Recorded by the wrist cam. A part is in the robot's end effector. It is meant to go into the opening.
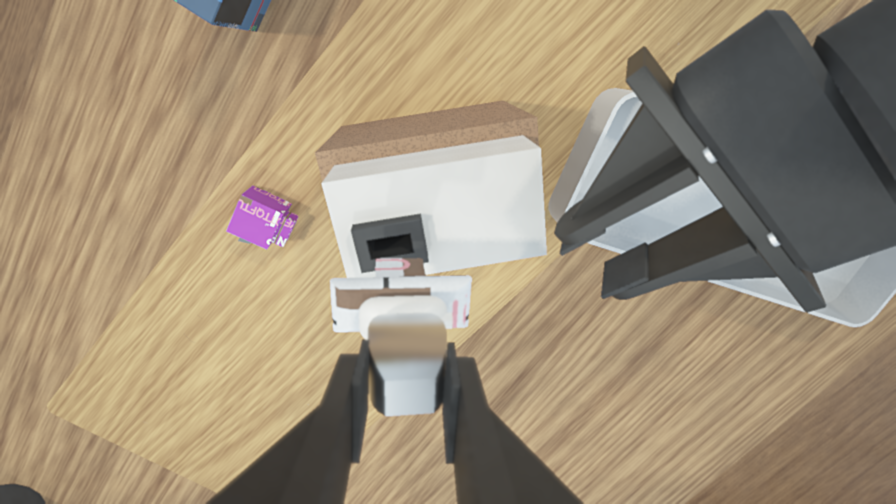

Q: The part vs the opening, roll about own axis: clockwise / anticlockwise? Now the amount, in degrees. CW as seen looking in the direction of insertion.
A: 11 degrees clockwise
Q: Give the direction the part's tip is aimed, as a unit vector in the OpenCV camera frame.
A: [-0.14, -0.39, 0.91]
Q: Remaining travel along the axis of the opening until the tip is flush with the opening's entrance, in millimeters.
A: 12.2 mm
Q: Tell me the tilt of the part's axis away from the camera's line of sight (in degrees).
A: 25
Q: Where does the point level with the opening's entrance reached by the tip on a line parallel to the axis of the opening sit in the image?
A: (400, 254)
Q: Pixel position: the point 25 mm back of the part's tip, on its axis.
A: (401, 299)
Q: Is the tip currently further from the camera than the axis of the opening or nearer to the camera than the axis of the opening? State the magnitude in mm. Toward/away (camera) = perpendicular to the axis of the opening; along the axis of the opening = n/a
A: 2.9 mm further
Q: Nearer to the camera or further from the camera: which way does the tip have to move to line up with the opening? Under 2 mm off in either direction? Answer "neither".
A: nearer
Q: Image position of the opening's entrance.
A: (390, 247)
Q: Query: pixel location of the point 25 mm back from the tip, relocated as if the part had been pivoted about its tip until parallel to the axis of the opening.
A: (397, 300)
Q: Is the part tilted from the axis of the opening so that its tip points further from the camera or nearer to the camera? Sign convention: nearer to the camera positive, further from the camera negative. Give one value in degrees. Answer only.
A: -1
